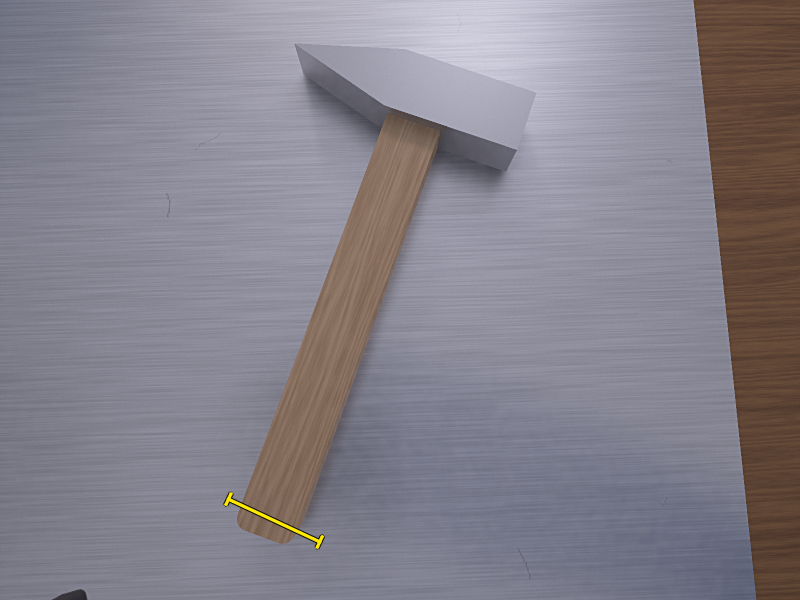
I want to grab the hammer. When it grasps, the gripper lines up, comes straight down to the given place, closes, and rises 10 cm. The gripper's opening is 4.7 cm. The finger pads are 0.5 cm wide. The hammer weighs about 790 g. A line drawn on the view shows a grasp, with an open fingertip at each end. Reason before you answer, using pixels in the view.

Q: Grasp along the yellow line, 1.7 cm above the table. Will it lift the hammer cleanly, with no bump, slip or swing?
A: Open fingertips: [228, 499] and [319, 541]
Way in: clear.
The fingers overlap it by 0.6 cm from their tips.
Width at the pads: 2.7 cm
Once gripped, the pads press on it head-on.
Weight: about 790 g
Center of mass: [422, 125], 20.6 cm horizontally from the middle of where it's gripped
That's more twist than the pads can resist.
Answer: No
